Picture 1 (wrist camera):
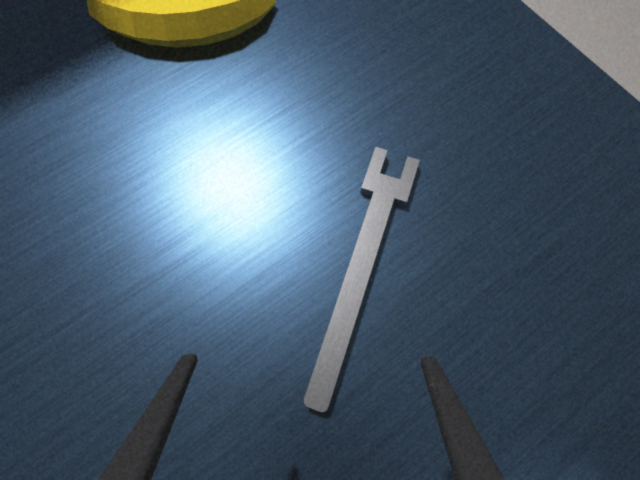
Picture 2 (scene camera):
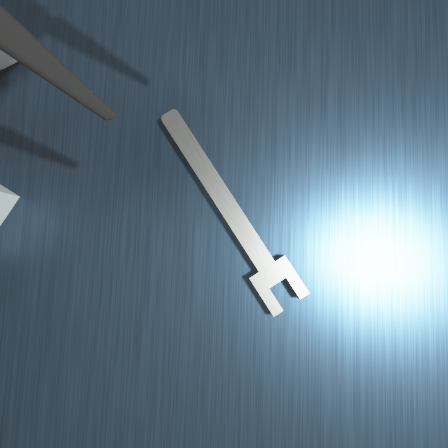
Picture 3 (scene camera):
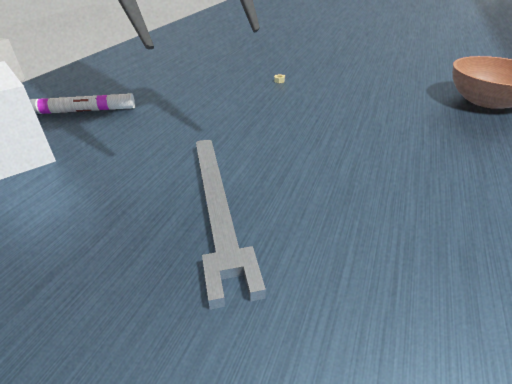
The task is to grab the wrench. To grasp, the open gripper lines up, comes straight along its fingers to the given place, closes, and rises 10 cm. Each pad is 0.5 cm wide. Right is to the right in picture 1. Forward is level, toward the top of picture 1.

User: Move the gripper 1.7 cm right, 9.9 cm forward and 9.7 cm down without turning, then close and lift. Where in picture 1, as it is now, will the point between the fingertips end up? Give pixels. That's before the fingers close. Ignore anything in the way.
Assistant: (339, 203)

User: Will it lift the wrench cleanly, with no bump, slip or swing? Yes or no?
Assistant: Yes

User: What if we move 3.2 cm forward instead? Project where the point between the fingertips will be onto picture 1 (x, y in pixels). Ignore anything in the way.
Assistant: (309, 267)

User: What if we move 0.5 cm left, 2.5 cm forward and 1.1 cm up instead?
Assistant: (293, 280)

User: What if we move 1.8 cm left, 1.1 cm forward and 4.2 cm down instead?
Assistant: (273, 333)

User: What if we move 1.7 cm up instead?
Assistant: (306, 359)

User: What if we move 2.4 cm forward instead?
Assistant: (309, 290)

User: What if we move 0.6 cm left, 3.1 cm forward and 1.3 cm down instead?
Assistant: (296, 278)

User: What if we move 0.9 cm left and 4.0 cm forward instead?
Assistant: (285, 247)

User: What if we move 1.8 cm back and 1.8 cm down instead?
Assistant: (310, 409)
